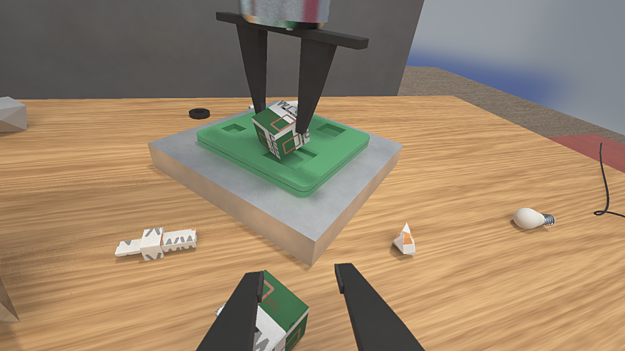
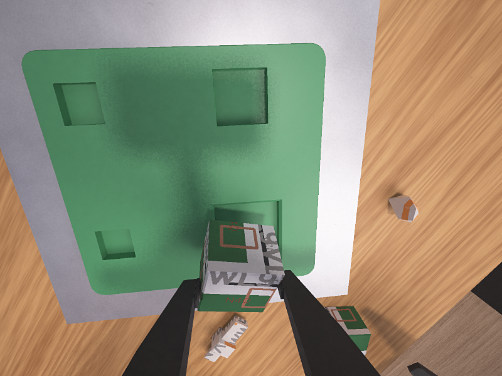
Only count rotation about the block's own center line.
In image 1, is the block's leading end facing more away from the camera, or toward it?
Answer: Away
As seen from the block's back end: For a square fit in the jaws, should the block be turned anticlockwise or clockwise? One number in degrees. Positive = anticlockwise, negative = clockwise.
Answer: 15.0
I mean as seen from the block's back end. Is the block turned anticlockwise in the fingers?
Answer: No
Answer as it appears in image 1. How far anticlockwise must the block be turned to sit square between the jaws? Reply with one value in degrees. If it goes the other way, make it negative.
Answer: 15.0
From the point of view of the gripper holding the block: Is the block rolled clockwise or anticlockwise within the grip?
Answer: Clockwise
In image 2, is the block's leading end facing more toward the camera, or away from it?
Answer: Away
